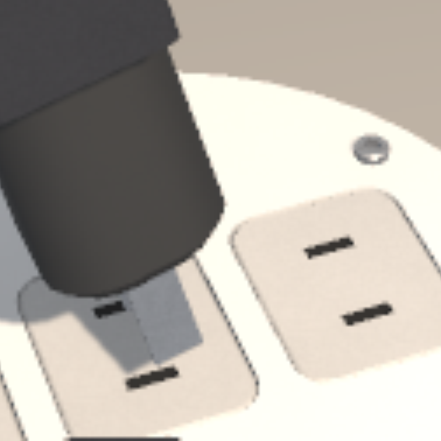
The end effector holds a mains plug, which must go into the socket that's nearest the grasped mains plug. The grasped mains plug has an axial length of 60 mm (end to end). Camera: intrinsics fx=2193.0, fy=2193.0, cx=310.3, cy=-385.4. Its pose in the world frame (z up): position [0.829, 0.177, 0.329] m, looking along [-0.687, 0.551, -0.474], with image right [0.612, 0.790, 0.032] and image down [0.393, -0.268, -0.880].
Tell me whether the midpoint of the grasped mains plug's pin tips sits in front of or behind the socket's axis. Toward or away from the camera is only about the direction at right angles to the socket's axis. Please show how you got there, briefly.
Tip at (163,326), socket at (135,341)
Gap along the axis ≈ 9.0 mm
Pushed straight in, it lands at (163,378)
Its miss has a component of 37.2 px toward the viewer
Scale that way ≈ 6.13 px/mm
Offset = 37.2 / 6.13 = 6.1 mm
So: in front
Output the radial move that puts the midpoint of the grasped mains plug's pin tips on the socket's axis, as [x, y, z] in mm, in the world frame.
[-7.0, 0.4, 0.0]
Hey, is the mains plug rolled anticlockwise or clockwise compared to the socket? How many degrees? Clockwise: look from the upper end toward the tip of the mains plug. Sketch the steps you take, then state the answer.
Across its tip, its midline runs from (140,337) to (186,314)
Matched to the socket, that would run from (140,337) to (186,314)
So it's rolled about 0°
So: 0°
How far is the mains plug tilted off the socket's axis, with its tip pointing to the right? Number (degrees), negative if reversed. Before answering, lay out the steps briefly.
Tip at (163,326)
30 mm back along its center line: (84,125)
If it were straight, that would be at (163,139)
The difference has a component of 79.5 px to the left
At about 8.54 px/mm, that's 79.5 / 8.54 = 9.3 mm
Its upper end leans asin(9.3 / 30) = 18° that way, so its tip points to the right
So: +18
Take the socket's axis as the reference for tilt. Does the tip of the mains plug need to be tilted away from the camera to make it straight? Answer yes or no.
yes
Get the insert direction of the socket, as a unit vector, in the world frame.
[0.00, 0.00, -1.00]
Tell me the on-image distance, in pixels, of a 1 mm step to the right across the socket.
7.9
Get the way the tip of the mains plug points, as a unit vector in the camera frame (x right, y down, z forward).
[0.29, 0.90, 0.33]
